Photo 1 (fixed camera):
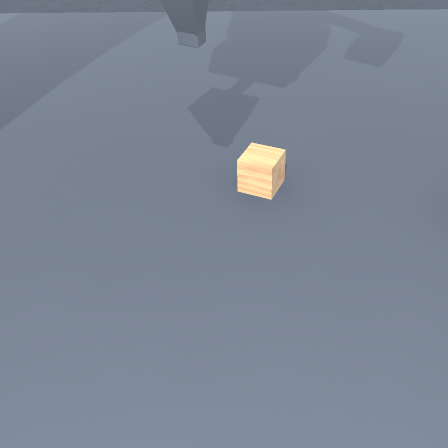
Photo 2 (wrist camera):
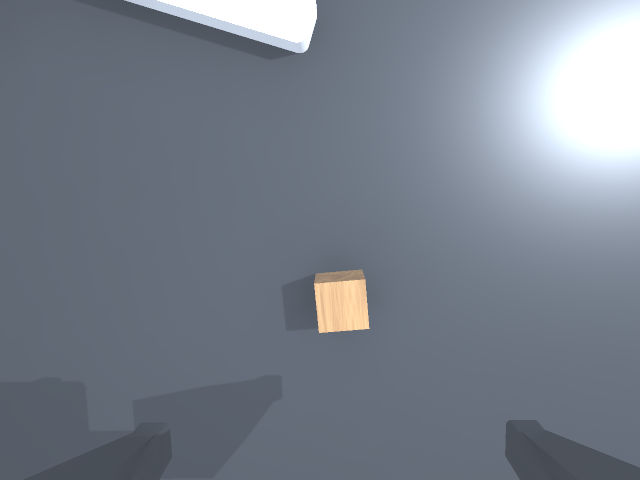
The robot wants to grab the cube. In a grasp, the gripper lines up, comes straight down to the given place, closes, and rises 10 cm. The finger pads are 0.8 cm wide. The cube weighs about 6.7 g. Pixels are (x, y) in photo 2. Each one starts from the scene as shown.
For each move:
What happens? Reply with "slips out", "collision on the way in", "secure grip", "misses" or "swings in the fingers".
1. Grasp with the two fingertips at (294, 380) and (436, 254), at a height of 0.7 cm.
slips out
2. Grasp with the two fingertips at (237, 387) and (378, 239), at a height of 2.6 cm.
misses
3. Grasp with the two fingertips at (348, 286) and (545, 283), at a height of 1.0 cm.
collision on the way in
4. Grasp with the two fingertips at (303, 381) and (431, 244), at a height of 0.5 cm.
slips out
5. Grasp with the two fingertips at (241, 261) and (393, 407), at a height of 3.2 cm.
misses
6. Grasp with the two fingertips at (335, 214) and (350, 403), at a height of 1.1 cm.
secure grip
